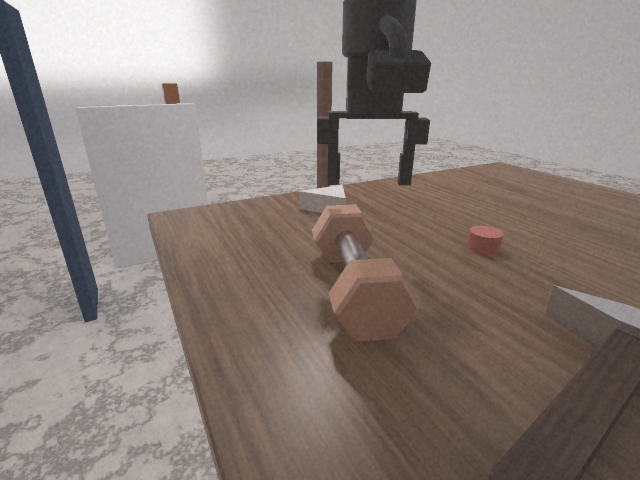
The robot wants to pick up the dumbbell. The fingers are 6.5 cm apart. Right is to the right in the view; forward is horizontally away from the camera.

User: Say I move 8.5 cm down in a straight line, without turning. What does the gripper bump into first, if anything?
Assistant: The dumbbell
